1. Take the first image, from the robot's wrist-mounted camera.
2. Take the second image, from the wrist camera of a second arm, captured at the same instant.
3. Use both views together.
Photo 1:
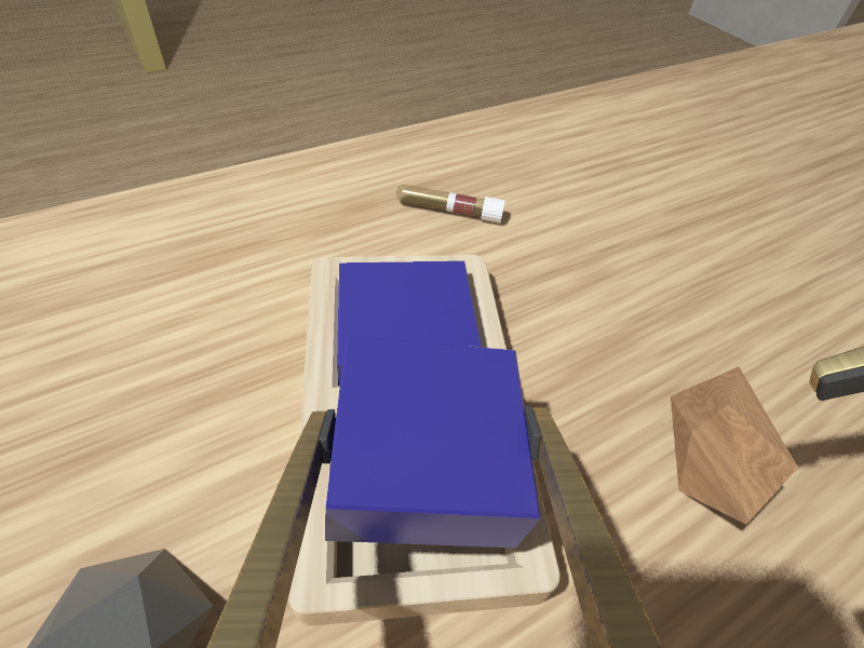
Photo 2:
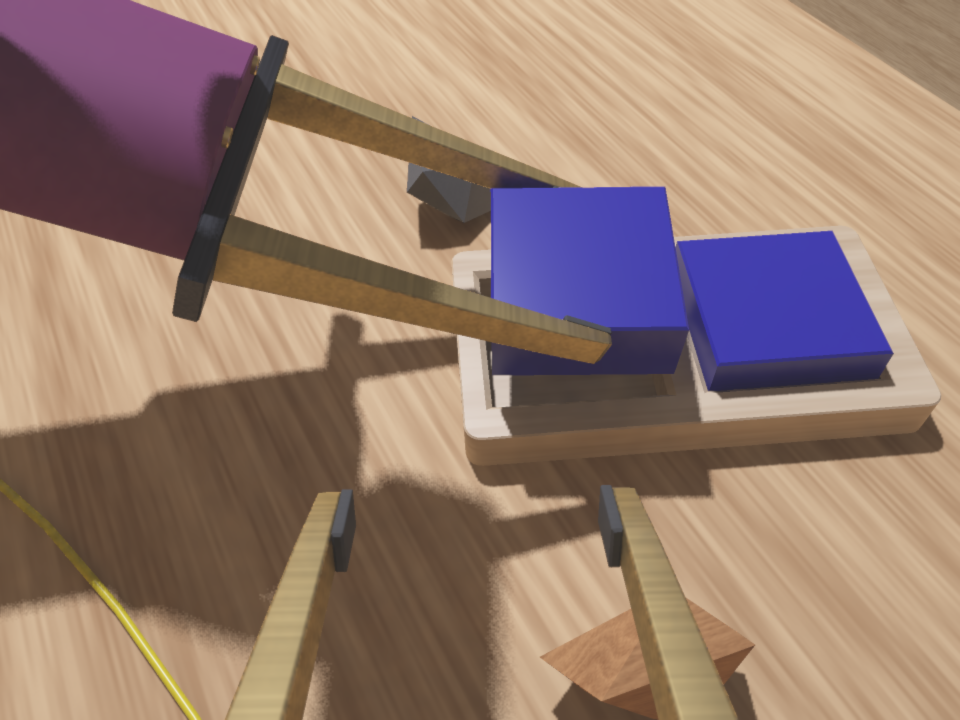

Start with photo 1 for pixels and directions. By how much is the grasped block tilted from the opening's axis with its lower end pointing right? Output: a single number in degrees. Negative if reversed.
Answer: -5
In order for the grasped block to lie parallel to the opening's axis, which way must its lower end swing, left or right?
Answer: Right
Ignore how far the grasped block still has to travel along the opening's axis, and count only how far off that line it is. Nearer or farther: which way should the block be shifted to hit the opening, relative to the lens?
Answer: Nearer
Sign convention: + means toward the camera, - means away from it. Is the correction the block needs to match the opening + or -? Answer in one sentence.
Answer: The correction is +.
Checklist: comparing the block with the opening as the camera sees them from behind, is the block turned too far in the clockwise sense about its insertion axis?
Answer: Yes
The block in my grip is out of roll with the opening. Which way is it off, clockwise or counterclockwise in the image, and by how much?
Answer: Clockwise, by 5°.
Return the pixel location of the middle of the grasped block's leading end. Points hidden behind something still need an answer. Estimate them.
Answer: (421, 456)
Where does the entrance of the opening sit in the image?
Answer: (419, 480)
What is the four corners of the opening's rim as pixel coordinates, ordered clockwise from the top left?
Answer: (336, 412), (487, 405), (517, 560), (333, 576)
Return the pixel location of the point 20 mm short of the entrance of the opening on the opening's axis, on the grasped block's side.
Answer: (422, 452)
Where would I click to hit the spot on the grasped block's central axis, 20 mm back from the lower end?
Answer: (432, 425)
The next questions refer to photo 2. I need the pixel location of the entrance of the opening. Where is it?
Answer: (568, 329)
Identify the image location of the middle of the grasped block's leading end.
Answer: (577, 303)
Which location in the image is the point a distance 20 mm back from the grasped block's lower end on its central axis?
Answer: (582, 263)
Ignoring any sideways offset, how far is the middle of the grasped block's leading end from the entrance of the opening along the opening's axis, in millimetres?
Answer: 13.1 mm
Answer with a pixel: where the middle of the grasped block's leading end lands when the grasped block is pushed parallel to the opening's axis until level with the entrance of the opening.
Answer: (574, 329)
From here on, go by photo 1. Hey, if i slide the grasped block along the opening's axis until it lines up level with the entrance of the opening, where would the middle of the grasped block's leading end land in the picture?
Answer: (419, 474)
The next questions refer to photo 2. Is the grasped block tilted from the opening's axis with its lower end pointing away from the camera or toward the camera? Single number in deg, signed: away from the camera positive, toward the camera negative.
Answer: 5
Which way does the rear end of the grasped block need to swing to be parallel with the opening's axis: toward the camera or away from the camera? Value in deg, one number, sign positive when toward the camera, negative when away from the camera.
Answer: -5
